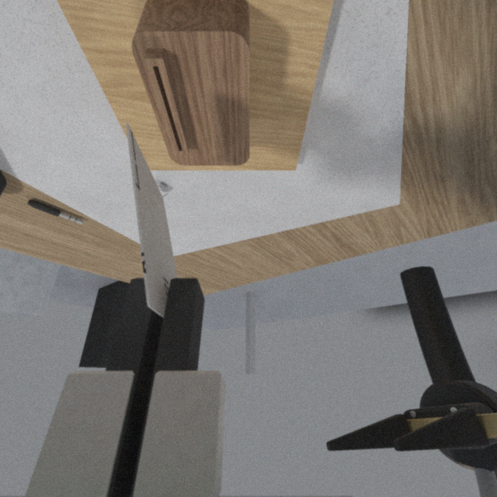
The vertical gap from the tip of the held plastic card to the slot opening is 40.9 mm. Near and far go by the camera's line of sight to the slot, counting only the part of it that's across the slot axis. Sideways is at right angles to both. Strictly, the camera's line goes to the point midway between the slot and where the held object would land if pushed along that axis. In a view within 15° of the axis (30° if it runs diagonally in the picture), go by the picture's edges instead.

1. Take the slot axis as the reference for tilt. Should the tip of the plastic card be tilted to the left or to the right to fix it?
The tip should be tilted to the right.

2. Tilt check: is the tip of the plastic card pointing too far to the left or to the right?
left

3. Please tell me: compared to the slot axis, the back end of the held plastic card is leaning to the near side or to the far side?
Near side

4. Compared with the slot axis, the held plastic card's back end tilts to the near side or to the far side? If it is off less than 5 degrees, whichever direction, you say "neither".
Near side

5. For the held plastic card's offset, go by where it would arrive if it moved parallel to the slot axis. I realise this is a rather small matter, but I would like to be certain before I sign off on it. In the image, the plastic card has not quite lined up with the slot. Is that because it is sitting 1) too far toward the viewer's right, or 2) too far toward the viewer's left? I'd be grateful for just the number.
2

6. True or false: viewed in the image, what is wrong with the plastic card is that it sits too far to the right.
False

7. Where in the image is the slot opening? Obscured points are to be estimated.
[170, 115]

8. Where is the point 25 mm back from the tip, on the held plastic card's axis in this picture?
[153, 203]

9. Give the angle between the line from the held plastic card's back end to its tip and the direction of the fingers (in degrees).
18

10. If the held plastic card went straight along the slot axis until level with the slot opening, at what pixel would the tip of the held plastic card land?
[159, 115]

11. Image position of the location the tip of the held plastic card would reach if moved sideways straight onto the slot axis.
[160, 166]

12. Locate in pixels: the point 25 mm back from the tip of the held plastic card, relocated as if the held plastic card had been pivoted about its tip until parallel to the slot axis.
[139, 205]

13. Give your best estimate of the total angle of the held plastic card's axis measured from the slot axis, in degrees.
16
